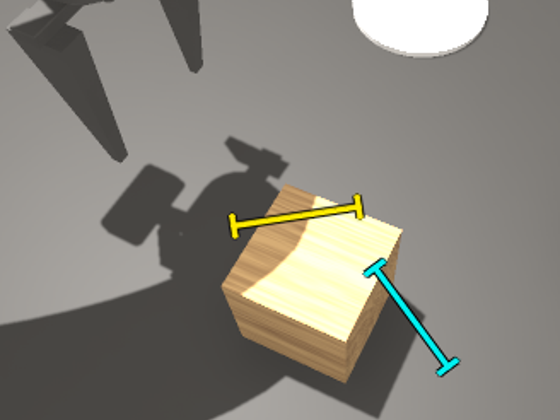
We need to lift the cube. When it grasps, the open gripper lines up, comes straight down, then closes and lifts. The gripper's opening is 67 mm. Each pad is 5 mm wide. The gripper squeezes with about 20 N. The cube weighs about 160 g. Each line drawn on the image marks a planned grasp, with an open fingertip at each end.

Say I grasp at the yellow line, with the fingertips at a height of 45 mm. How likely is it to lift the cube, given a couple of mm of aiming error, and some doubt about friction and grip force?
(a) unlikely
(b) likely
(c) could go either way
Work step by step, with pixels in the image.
Open fingertips: [233, 225] and [358, 206]
Way in: clear.
The fingers overlap it by 19 mm from their tips.
They meet a corner or a slope.
That's too steep for friction to hold.
Answer: a
